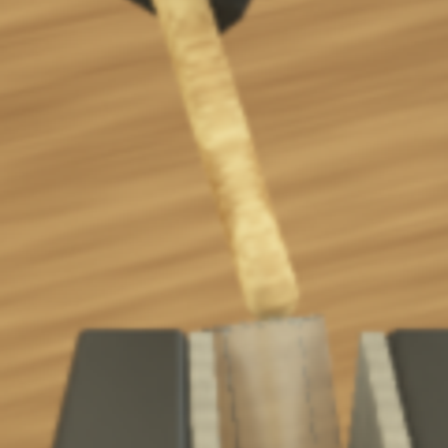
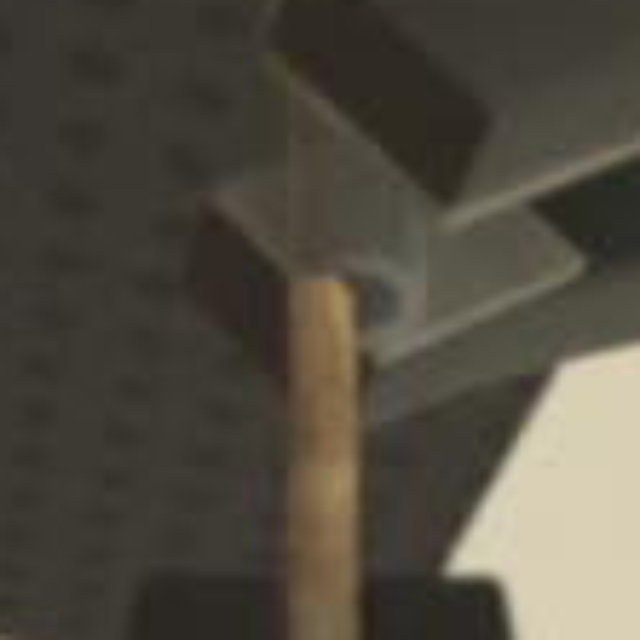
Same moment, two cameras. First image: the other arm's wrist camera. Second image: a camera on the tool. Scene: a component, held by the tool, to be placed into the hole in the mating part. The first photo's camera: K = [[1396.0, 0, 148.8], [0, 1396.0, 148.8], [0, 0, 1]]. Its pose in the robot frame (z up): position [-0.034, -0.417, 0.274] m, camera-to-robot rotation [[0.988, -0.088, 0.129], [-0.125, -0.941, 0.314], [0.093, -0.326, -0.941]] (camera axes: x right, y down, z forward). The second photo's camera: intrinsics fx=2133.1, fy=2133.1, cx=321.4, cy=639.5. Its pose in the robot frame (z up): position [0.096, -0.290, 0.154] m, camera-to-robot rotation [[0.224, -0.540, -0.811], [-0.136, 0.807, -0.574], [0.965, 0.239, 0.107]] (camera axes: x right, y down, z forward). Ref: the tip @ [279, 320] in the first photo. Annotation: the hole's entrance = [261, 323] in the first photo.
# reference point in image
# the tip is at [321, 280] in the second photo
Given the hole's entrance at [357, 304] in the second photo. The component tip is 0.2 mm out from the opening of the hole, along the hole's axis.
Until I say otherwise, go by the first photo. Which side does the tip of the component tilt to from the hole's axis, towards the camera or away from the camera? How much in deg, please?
4° away
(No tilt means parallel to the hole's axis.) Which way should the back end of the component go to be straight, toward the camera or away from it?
Away from the camera, by 4°.
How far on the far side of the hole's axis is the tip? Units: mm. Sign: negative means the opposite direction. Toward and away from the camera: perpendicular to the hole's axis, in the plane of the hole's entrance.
+3.4
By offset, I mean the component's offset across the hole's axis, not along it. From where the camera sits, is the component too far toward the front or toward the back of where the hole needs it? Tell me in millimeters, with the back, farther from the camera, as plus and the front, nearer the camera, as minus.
+3.4 mm
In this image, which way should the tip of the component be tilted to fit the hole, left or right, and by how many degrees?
Left, 10 degrees
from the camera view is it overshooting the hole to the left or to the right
to the right
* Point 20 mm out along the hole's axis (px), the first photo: [230, 76]
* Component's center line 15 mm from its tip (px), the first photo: [224, 144]
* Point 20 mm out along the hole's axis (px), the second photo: [362, 531]
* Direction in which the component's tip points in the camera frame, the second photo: [0.00, -0.92, 0.39]
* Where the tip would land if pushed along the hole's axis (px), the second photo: [321, 278]
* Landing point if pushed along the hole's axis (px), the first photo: [279, 323]
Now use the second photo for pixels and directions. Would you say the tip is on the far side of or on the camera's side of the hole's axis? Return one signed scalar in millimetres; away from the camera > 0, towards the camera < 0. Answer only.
-2.8
